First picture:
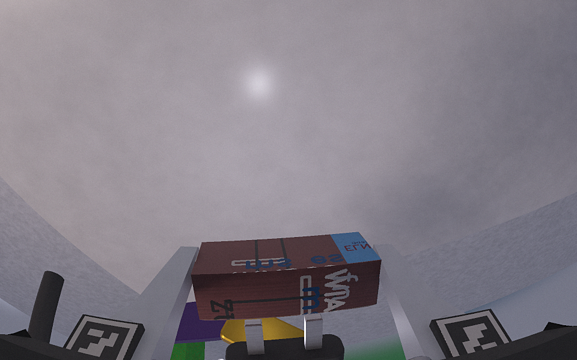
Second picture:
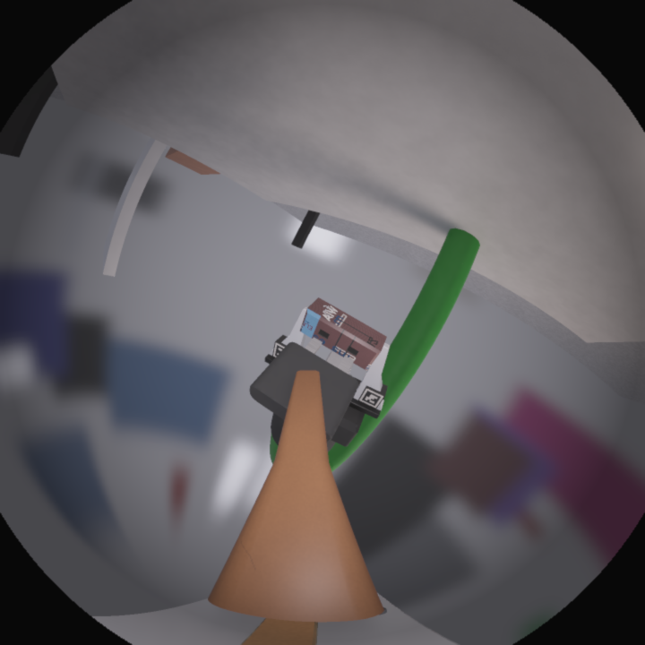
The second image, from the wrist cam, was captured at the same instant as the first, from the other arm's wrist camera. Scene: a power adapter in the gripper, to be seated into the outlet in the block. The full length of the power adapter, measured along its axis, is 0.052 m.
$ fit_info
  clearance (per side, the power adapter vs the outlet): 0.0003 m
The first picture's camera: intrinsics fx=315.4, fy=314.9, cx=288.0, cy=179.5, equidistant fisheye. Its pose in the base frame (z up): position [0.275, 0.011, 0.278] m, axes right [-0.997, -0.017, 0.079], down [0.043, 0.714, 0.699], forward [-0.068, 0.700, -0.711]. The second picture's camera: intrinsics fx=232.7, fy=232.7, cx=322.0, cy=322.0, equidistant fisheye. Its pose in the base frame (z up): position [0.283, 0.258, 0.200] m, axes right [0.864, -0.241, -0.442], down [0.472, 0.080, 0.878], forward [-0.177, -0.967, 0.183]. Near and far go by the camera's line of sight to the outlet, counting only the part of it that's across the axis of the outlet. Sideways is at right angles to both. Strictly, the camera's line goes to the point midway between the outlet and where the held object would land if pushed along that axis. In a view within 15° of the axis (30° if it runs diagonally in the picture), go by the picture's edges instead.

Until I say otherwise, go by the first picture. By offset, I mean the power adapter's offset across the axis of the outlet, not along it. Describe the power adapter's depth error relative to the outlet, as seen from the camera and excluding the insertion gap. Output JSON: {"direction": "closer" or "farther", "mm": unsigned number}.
{"direction": "farther", "mm": 3.6}
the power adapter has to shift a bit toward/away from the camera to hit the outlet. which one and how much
toward, 3.6 mm
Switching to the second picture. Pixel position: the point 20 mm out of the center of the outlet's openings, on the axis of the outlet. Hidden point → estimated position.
(324, 362)
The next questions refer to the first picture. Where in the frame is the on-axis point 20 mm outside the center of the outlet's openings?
(286, 342)
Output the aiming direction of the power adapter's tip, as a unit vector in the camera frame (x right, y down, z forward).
[-0.03, -0.97, -0.22]
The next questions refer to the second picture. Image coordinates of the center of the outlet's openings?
(337, 342)
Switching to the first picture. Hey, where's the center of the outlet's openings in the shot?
(284, 299)
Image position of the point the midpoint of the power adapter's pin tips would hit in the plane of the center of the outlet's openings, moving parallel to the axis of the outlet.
(282, 293)
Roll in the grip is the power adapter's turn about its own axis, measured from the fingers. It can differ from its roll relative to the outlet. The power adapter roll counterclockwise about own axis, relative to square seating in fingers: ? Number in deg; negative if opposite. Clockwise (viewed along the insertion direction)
-18
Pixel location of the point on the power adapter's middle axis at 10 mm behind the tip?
(284, 339)
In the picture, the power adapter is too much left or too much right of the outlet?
Too much left
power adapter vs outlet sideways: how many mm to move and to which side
0.7 mm, right
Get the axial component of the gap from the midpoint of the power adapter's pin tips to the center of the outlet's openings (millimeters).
11.8
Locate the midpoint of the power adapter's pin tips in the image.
(283, 319)
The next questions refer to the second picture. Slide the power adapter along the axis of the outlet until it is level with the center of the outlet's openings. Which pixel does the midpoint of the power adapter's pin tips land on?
(340, 339)
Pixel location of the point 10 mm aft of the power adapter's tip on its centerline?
(325, 360)
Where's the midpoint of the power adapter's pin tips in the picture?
(332, 350)
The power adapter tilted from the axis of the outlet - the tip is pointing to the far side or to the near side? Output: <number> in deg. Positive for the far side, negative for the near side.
-1
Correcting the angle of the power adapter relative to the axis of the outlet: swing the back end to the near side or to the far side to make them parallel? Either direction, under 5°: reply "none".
none
